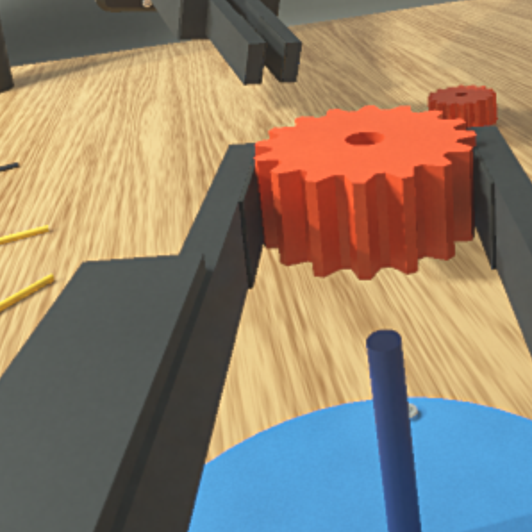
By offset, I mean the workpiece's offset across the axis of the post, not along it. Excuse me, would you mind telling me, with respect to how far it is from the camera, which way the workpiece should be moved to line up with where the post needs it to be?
Nearer the camera

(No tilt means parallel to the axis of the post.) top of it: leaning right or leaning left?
right

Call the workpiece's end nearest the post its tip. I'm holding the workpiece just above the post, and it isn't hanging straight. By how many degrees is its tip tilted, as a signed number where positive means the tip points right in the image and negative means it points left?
-2.3°
